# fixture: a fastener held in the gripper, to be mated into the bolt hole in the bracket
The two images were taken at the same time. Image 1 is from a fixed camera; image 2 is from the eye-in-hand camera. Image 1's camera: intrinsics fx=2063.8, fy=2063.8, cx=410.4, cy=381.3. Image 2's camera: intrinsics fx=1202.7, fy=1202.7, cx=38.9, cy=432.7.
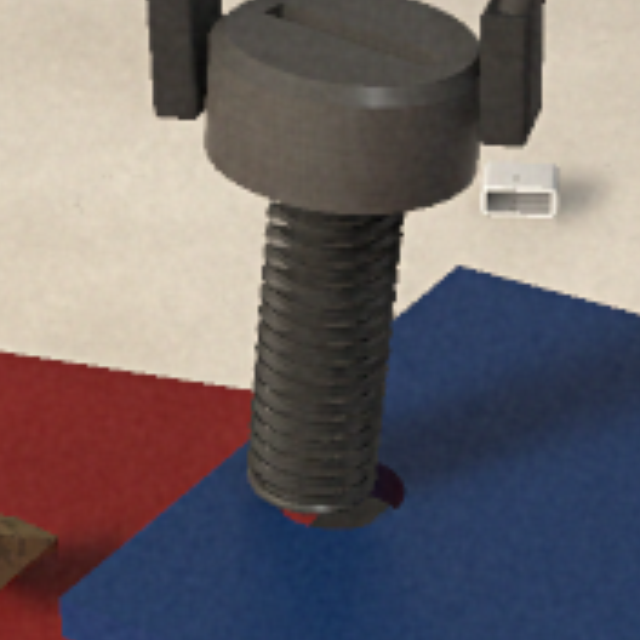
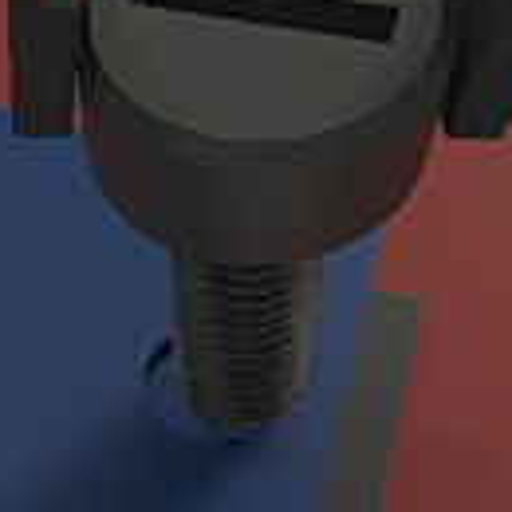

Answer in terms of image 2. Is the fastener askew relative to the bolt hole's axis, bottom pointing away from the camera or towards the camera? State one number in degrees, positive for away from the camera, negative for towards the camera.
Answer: 2
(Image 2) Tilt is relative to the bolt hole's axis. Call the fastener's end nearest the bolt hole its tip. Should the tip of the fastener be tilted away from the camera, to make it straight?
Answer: No
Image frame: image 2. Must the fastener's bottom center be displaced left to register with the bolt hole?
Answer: Yes
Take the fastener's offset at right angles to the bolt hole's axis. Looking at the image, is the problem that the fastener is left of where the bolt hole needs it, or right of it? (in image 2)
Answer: It's right of it.
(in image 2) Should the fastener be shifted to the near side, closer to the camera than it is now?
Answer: Yes
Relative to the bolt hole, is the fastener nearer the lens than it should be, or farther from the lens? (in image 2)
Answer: Farther
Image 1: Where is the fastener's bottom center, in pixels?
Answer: (310, 480)
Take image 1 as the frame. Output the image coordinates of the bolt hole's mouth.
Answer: (338, 491)
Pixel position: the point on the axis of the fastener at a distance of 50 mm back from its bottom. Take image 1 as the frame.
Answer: (338, 185)
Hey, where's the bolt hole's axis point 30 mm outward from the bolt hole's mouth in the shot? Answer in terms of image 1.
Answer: (337, 318)
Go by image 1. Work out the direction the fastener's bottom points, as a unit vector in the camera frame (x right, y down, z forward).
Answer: [-0.10, 0.85, 0.52]
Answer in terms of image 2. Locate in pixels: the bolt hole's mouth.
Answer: (210, 382)
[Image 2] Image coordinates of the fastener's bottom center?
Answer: (239, 373)
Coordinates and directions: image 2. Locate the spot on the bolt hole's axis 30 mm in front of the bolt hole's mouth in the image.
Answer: (233, 268)
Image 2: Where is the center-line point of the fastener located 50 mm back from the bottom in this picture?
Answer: (252, 156)
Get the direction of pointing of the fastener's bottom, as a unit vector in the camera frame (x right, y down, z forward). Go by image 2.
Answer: [0.12, 0.45, 0.88]
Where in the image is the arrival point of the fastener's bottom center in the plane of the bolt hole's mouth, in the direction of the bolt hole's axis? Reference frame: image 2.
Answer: (237, 378)
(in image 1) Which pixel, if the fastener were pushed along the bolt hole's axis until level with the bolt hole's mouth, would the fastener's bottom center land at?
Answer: (310, 489)
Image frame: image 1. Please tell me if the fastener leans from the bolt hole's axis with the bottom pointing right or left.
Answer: Left
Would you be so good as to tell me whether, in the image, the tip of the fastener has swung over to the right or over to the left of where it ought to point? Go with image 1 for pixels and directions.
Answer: It has swung 5° over to the left.
